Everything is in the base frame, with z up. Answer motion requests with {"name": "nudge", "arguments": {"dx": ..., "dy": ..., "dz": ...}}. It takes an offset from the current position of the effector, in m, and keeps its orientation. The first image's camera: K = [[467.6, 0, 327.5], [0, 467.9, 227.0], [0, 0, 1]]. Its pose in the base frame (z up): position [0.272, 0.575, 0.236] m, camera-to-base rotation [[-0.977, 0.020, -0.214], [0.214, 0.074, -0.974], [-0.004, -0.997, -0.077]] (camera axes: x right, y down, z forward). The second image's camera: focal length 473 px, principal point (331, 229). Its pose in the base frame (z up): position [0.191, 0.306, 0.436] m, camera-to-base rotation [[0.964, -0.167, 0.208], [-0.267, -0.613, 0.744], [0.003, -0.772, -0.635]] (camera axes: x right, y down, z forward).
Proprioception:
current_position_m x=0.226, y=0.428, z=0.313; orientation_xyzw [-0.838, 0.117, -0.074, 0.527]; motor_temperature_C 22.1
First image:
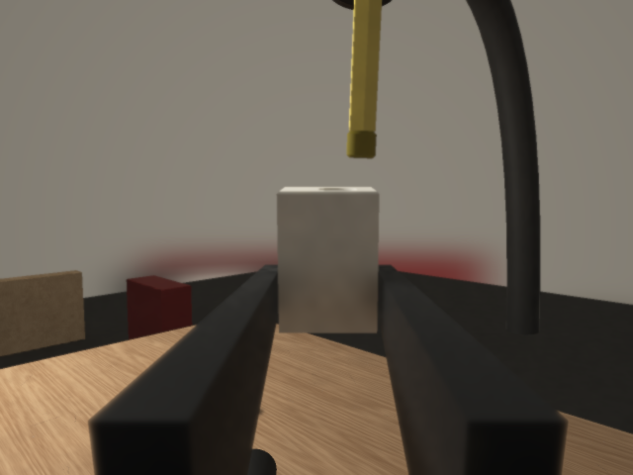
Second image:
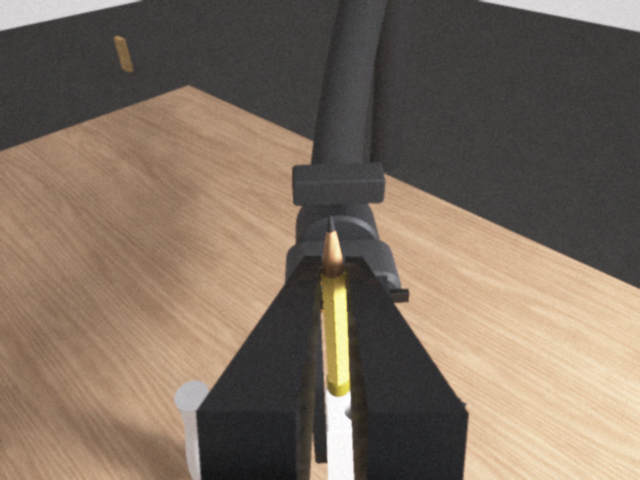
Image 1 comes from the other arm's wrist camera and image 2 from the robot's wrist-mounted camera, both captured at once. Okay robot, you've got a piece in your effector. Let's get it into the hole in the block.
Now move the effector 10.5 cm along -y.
{"name": "nudge", "arguments": {"dx": 0.000, "dy": -0.105, "dz": 0.000}}
